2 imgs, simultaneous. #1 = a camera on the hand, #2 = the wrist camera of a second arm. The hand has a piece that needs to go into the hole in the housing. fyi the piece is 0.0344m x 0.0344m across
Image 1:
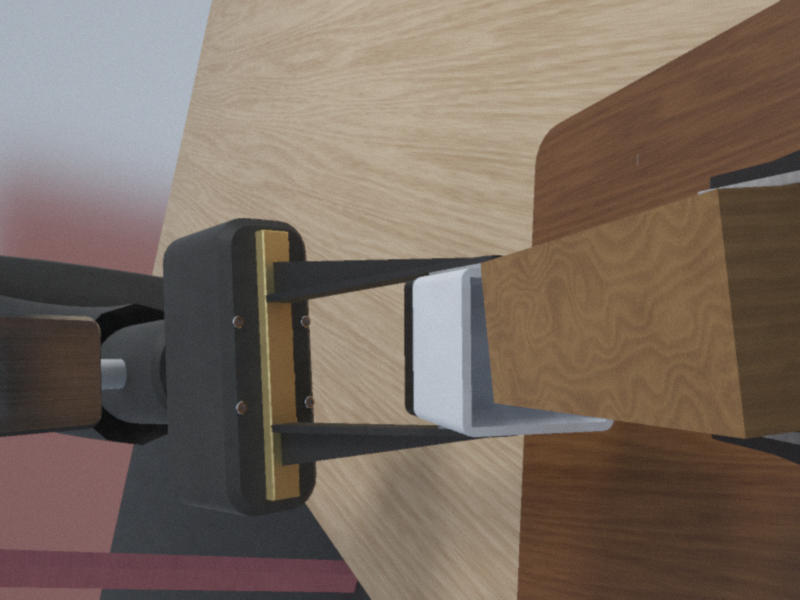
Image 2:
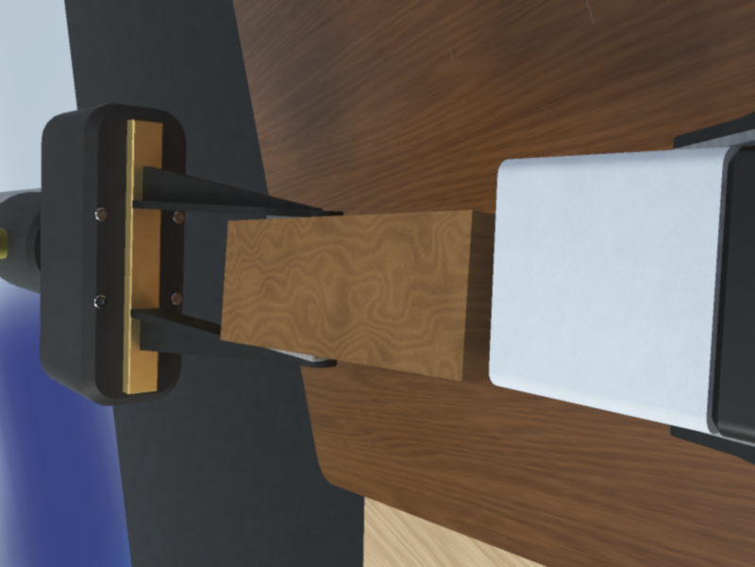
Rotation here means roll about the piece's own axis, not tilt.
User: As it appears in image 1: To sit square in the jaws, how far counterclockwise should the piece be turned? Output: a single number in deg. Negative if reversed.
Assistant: -5

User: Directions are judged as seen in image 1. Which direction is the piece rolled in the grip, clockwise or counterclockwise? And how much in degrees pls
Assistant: Counterclockwise, 5 deg

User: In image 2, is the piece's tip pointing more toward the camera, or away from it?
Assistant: Toward

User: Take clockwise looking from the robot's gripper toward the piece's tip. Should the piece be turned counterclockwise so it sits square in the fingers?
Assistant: No

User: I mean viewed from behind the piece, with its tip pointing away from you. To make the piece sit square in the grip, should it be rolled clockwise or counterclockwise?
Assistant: Clockwise
